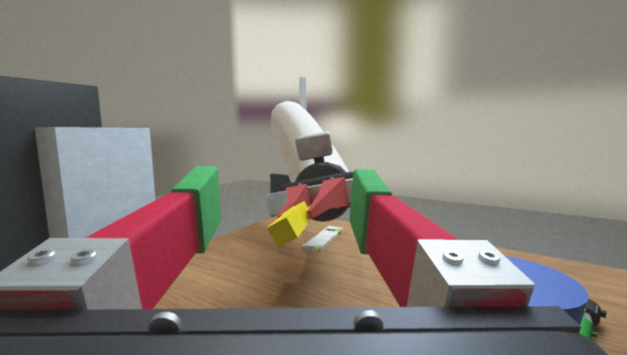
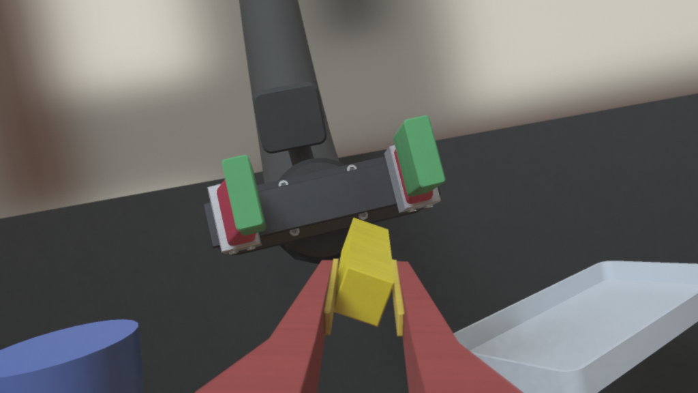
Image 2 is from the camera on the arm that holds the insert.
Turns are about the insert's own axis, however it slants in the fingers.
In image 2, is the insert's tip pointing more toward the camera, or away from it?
away

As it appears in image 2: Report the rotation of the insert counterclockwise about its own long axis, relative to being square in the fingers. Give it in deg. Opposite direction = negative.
-19

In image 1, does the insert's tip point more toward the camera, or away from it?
toward

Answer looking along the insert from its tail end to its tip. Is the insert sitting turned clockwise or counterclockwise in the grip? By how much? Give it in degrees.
clockwise, 19°
